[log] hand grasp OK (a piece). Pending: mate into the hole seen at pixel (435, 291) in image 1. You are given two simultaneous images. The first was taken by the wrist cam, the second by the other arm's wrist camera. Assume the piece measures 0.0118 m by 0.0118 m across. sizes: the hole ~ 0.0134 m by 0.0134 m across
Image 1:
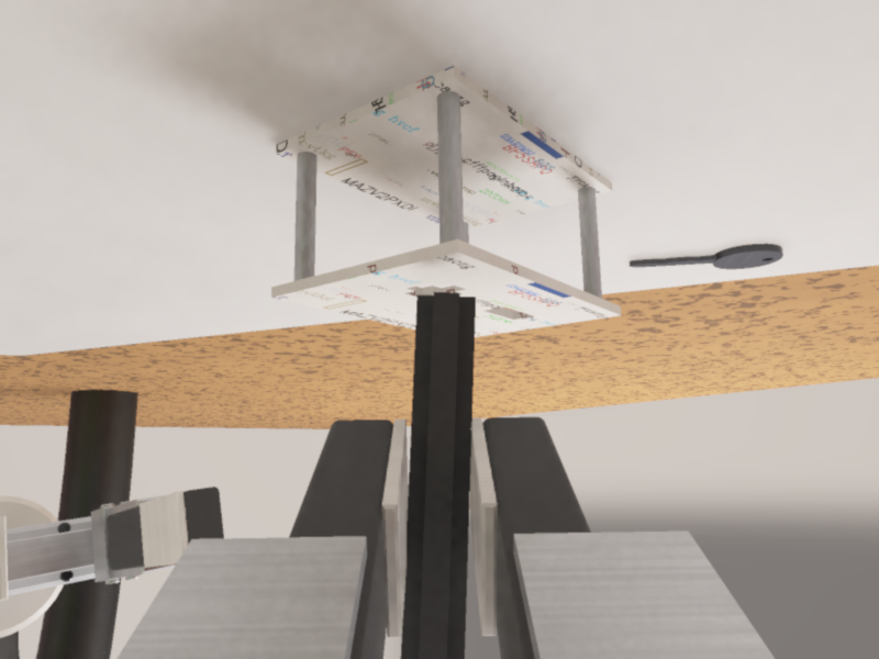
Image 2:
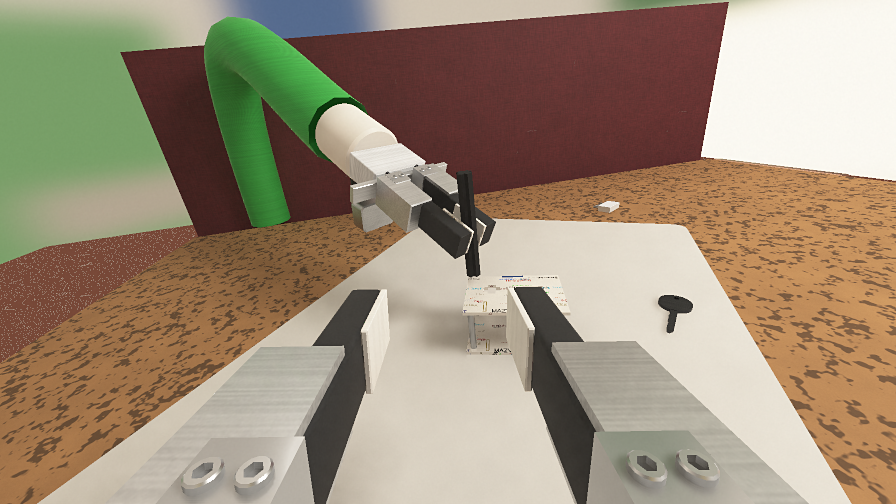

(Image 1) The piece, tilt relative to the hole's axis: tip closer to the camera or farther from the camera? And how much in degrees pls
closer, 2 degrees

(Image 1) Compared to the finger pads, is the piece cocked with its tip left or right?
right

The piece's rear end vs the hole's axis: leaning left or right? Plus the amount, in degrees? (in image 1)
left, 3 degrees

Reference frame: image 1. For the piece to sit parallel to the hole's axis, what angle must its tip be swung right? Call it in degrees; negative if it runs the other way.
-3

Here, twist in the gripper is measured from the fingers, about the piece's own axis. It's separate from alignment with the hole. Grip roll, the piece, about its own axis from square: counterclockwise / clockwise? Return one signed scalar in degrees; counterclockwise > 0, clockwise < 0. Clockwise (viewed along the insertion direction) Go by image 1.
0

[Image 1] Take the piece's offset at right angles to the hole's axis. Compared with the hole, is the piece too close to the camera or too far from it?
Too close

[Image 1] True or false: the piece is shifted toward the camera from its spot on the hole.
True
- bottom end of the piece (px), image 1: (446, 298)
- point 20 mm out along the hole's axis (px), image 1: (436, 375)
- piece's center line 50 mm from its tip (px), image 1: (436, 554)
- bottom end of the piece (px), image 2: (473, 273)
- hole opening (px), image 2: (491, 289)
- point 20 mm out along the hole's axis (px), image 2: (490, 267)
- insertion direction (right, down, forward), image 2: [0.11, 0.92, 0.38]
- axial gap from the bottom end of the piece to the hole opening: 7 mm
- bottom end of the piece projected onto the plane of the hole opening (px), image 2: (474, 280)
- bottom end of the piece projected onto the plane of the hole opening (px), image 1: (445, 265)

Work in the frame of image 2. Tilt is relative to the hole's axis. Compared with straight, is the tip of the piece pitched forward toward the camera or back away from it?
The tip is pitched back away from the camera.
